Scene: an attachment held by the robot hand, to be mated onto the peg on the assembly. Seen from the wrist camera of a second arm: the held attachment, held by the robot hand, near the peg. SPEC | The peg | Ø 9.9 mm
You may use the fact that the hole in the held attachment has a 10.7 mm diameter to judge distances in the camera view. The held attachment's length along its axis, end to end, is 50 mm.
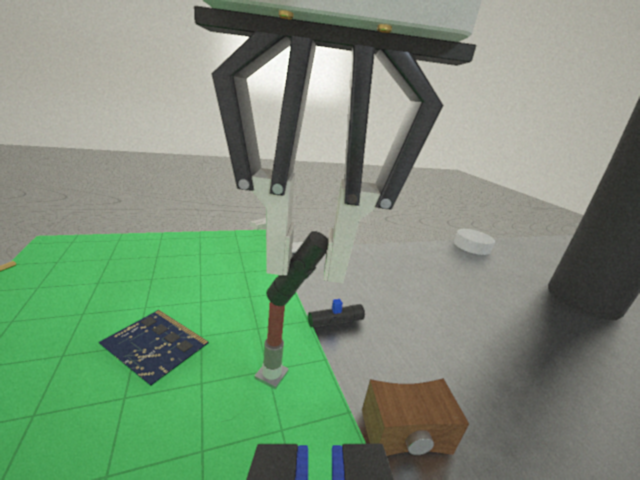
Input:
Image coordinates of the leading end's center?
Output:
(277, 296)
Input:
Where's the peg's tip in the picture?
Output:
(277, 302)
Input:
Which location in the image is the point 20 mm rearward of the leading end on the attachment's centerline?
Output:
(293, 275)
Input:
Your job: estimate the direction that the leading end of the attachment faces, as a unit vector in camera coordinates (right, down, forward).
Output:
[-0.52, 0.68, 0.52]
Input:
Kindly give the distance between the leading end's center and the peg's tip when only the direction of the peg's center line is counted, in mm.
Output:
5.9
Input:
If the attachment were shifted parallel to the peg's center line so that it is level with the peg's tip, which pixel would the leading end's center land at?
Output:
(276, 304)
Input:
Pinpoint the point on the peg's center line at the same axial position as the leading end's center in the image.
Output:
(278, 294)
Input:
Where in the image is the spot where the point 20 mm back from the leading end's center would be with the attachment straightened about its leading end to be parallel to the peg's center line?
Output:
(279, 267)
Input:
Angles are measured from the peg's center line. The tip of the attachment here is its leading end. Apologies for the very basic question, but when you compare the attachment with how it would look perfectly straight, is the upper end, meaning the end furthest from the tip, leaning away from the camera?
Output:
No
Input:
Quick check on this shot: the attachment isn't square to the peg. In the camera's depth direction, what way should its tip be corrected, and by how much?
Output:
Toward the camera, 13°
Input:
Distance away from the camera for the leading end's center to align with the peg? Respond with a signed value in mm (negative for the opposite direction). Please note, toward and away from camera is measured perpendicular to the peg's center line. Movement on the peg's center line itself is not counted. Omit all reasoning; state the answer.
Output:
2.1
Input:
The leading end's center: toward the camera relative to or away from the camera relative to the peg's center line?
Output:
toward
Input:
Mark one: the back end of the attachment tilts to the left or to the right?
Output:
right
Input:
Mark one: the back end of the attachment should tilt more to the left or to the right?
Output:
left
